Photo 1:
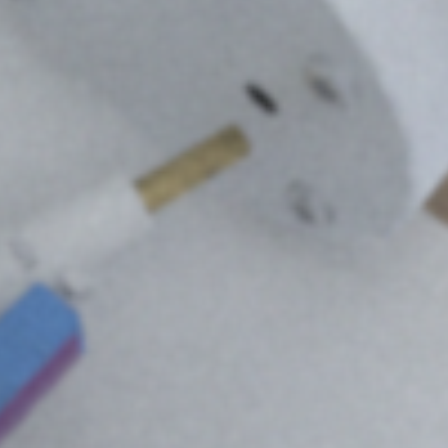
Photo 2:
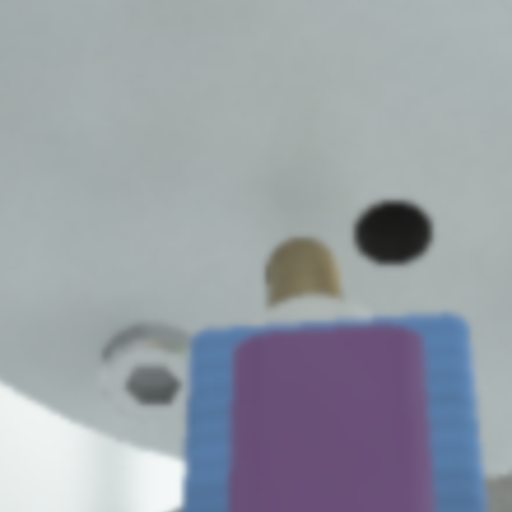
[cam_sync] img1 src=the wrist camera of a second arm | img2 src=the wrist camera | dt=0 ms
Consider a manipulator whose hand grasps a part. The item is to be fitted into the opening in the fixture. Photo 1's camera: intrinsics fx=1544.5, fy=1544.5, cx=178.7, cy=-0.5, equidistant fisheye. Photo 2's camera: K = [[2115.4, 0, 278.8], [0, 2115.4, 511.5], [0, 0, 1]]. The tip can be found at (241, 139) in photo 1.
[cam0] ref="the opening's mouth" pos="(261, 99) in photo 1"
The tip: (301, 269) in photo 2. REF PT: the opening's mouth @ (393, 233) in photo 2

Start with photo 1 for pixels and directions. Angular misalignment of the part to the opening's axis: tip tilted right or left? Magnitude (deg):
15 degrees right

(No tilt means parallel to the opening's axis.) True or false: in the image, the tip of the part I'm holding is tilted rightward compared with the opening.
True

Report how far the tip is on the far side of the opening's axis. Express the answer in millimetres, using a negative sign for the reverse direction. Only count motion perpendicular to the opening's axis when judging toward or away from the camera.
5

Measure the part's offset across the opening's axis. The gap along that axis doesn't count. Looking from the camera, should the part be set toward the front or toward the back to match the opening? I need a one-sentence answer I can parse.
It should be set toward the front.
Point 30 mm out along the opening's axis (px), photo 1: (86, 286)
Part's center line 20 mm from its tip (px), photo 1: (98, 224)
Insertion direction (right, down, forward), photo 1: [0.65, -0.65, 0.39]
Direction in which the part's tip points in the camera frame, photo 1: [0.82, -0.45, 0.34]
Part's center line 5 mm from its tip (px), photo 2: (305, 301)
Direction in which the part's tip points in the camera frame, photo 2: [-0.04, -0.47, 0.88]
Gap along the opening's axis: 3 mm
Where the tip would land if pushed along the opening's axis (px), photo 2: (301, 237)
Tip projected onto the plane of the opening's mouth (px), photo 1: (258, 120)

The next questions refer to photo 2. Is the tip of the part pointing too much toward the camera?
No

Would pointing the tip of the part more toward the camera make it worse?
No
